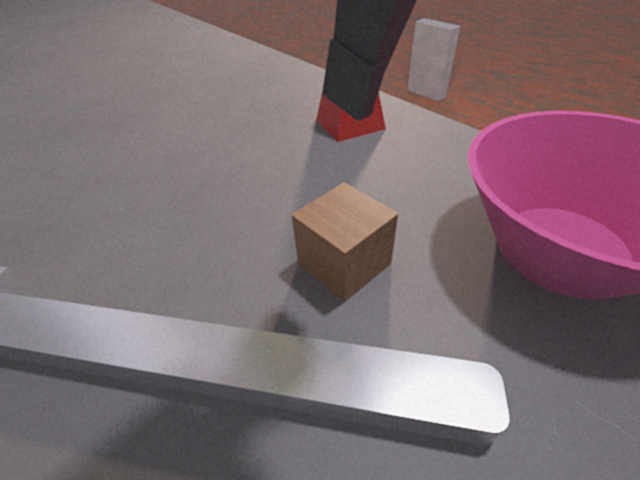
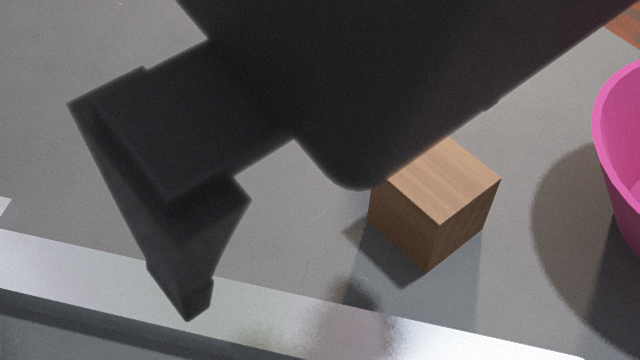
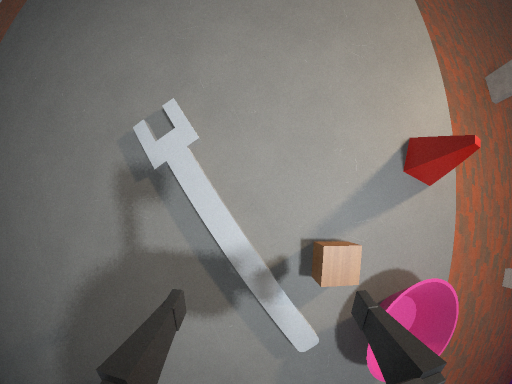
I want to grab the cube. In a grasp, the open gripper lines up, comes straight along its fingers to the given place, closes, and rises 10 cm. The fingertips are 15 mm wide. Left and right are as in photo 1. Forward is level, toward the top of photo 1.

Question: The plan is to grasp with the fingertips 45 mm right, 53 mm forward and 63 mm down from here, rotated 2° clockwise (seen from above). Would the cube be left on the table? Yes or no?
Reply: No
